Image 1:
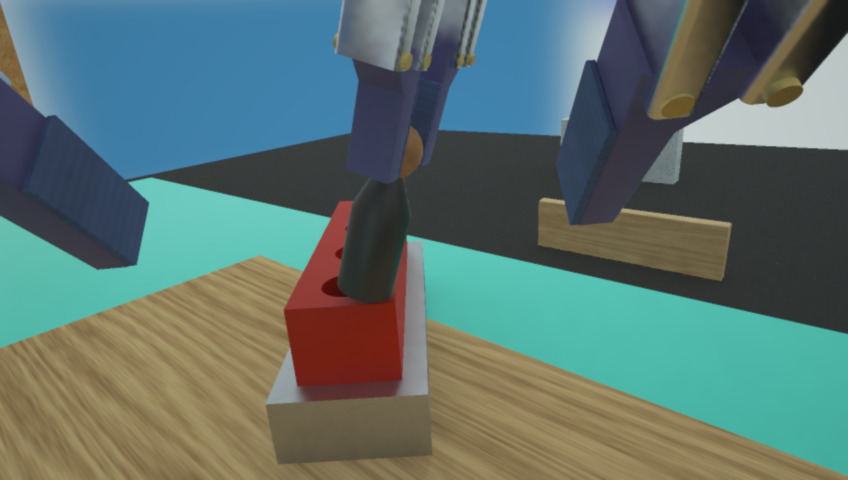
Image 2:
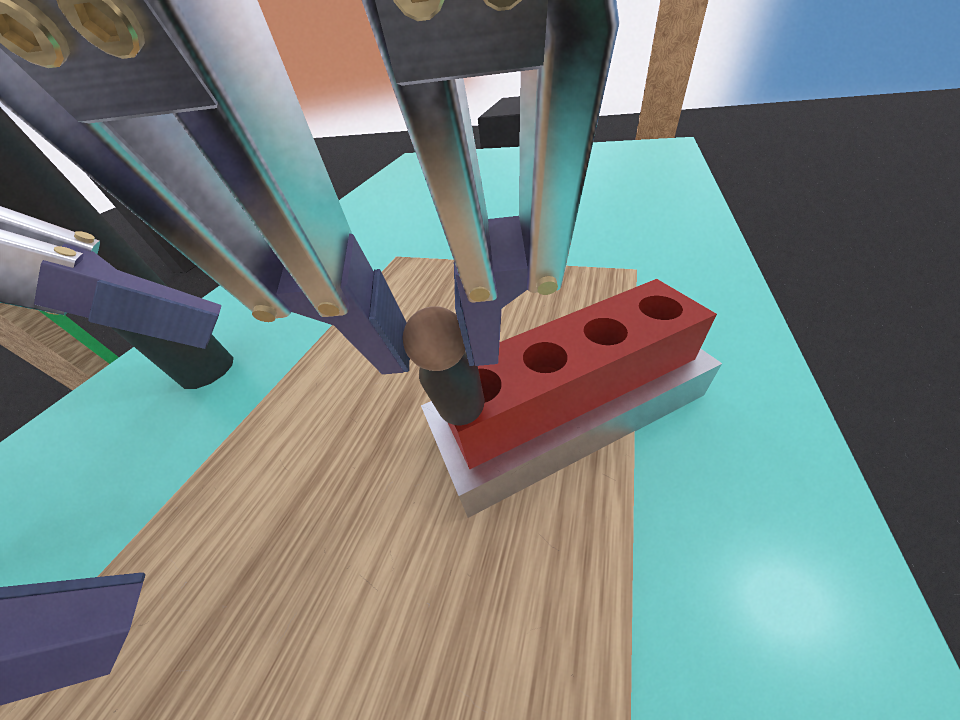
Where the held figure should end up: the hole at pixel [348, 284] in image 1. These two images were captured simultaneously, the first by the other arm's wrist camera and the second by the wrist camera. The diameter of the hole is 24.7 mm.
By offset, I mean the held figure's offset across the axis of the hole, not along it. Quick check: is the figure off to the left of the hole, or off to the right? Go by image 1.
It's off to the right.
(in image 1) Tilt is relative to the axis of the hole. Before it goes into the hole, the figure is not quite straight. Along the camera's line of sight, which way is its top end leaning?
Toward the camera
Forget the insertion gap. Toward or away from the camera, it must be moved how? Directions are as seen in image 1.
Away from the camera
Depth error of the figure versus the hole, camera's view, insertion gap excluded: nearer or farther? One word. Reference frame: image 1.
nearer
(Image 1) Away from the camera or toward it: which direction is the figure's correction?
Away from the camera.
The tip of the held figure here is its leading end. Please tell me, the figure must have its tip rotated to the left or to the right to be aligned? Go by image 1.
To the right.
